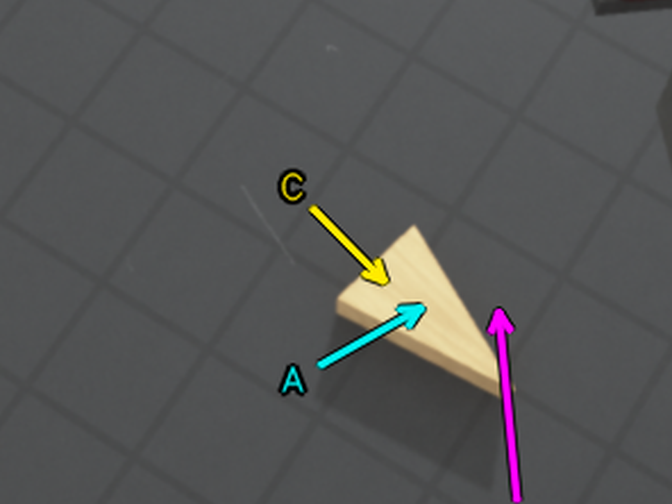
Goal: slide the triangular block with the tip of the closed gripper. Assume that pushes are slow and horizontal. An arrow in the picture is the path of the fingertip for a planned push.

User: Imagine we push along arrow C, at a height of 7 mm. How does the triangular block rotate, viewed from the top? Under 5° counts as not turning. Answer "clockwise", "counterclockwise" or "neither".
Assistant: neither
